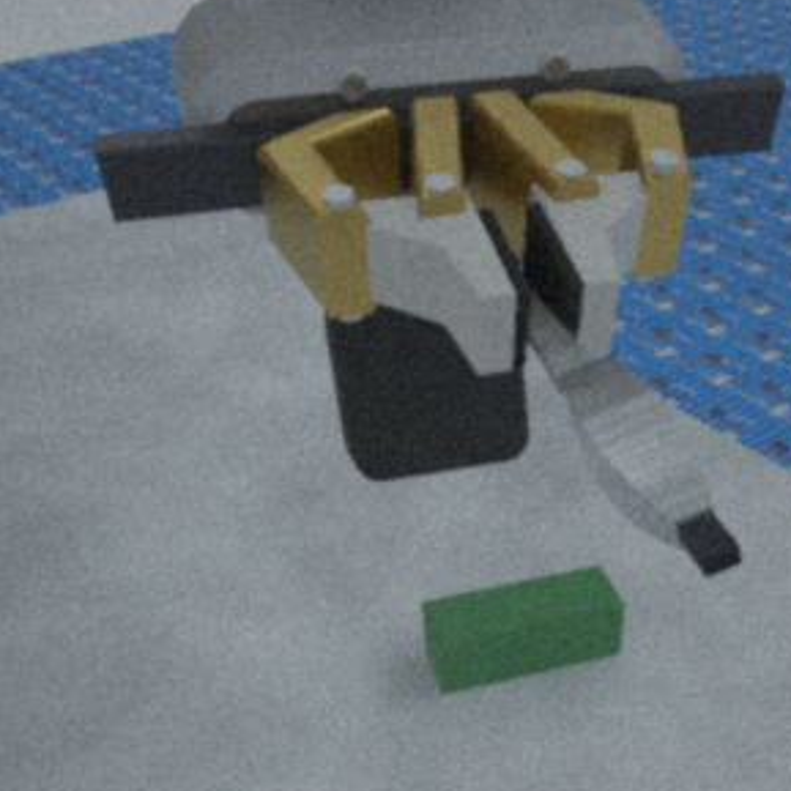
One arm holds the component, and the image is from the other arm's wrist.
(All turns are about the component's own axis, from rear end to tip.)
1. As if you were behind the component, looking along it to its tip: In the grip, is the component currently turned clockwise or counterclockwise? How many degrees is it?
clockwise, 16 degrees
